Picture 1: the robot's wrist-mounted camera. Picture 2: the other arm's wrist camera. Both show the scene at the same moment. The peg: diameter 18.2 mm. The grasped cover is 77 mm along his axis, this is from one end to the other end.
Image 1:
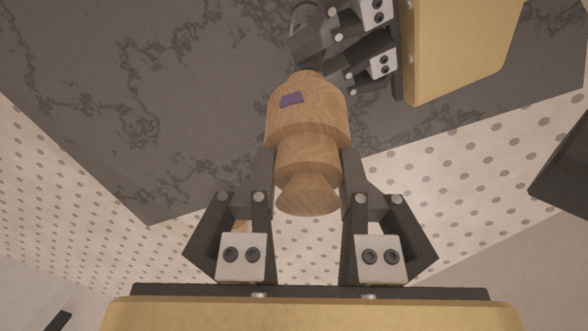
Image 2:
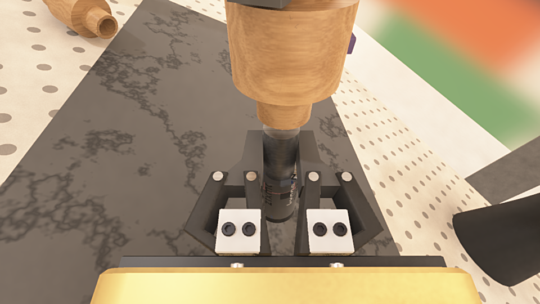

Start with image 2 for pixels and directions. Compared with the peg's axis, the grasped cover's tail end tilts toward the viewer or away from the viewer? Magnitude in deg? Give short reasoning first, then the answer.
If it were straight, the grasped cover would be seen about 55° from end-on
It's seen about 55° from end-on
Its tail end leans 55 - 55 = 0°
=> 0°
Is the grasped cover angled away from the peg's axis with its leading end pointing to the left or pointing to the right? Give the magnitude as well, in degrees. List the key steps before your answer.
Leading end at (283, 113)
30 mm back along its center line: (287, 48)
If it were straight, that would be at (287, 48)
The difference has a component of 0.0 px to the right
At about 2.6 px/mm, that's 0.0 / 2.6 = 0.0 mm
Its tail end leans asin(0.0 / 30) = 0° that way
=> 0°
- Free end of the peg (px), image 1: (308, 79)
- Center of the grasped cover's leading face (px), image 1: (306, 87)
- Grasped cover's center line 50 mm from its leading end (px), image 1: (307, 154)
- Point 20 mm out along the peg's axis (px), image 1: (309, 102)
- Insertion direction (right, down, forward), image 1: [0.01, -0.84, 0.54]
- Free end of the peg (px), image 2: (281, 127)
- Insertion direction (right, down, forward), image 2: [-0.01, 0.71, 0.71]
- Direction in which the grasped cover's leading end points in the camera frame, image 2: [-0.01, 0.71, 0.71]
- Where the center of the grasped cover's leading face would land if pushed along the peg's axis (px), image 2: (282, 125)
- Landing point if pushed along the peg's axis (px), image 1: (305, 79)
